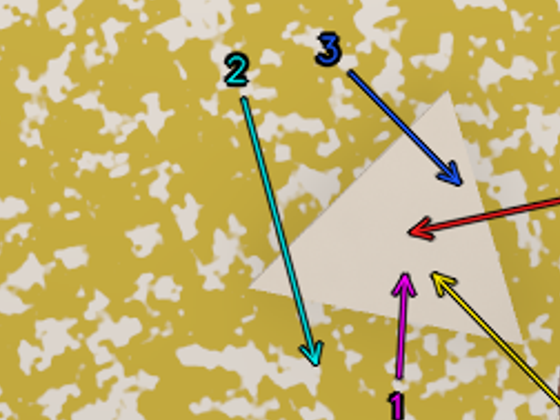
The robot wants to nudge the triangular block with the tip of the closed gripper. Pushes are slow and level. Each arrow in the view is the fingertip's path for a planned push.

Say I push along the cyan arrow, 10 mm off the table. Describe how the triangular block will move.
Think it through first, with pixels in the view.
The push goes from (243, 99) to (315, 363).
In the view, it goes mostly down.
The center of mass is at (405, 238).
The push's line passes left of the center of mass.
Pushing down, left of the center of mass, turns it counterclockwise.
Answer: It slides, and turns counterclockwise by about 35° (seen from above).
